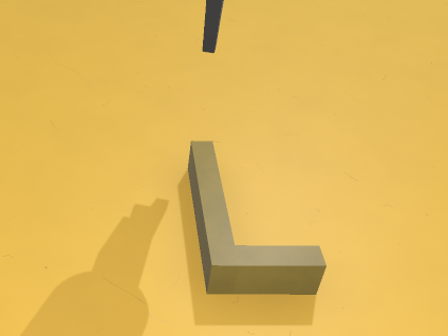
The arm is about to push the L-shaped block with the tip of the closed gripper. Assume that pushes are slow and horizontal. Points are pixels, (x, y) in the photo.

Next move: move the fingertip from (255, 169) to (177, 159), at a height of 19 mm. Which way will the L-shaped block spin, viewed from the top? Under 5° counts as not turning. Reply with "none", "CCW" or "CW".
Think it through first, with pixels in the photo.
In the photo, it goes mostly left.
The center of mass is at (228, 227). Projected to the push's height, it's at (229, 223).
The push's line passes above the center of mass.
Pushing left, above the center of mass, turns it counterclockwise.
Answer: CCW
